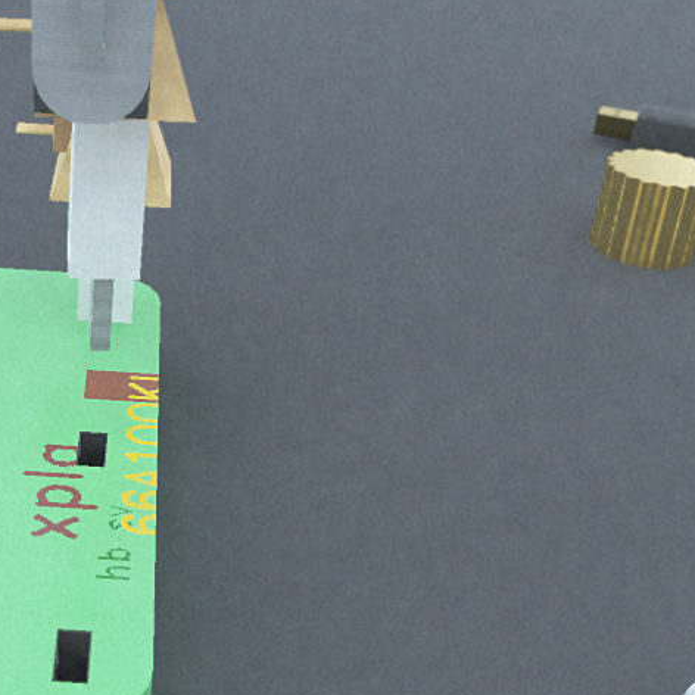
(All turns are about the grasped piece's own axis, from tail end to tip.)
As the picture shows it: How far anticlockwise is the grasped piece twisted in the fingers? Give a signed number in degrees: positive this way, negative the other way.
5

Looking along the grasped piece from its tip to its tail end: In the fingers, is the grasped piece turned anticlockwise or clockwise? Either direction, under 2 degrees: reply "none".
Clockwise

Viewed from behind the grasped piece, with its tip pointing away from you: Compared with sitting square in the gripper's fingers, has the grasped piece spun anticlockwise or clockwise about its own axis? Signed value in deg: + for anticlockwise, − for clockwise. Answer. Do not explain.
5

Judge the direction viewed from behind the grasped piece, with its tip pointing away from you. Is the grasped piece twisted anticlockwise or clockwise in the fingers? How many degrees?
Anticlockwise, 5 degrees

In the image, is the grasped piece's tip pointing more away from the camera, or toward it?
Away
